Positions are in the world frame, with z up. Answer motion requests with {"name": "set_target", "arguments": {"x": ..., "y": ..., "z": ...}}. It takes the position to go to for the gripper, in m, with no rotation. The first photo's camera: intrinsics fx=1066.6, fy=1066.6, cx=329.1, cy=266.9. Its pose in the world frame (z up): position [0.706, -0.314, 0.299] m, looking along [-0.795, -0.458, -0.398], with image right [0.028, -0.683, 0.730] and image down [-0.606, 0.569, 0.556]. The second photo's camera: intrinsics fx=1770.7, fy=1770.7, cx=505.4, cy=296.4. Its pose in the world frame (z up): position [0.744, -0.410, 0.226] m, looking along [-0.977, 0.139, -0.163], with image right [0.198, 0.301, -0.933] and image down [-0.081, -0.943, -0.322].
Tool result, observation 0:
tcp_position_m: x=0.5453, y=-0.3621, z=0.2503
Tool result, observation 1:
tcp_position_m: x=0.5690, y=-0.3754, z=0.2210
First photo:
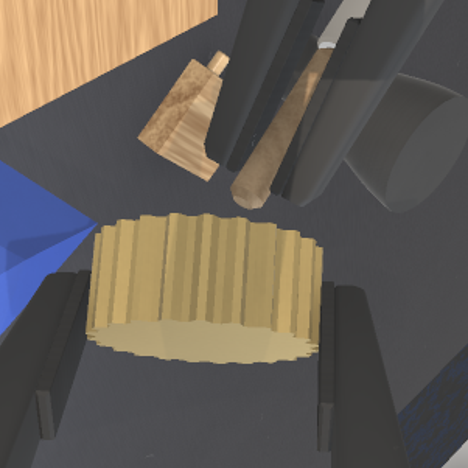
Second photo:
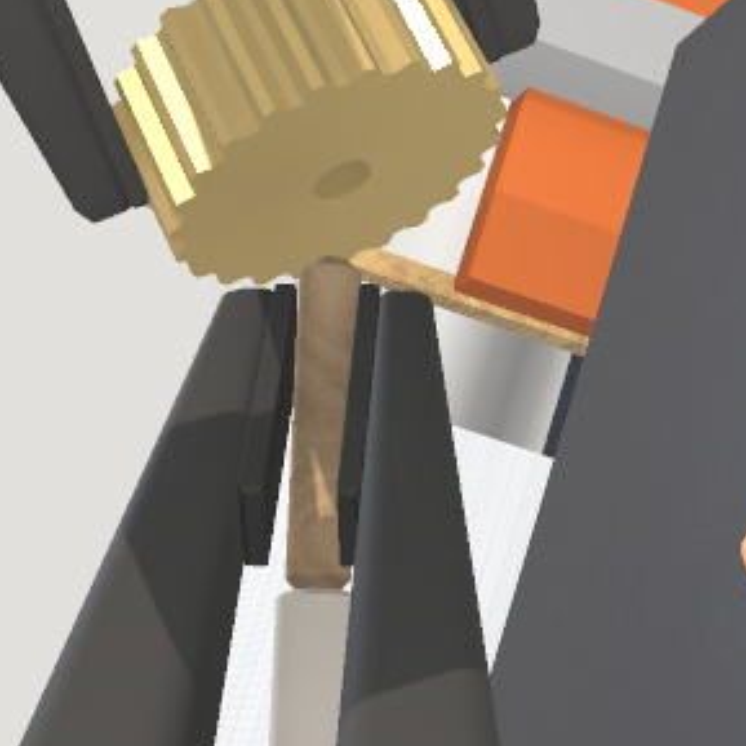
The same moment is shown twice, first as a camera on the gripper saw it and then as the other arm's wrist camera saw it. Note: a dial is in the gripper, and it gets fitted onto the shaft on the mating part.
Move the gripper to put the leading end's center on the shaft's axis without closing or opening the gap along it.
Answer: {"name": "set_target", "arguments": {"x": 0.5698, "y": -0.3754, "z": 0.2219}}
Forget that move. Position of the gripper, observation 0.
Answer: x=0.5453, y=-0.3621, z=0.2503
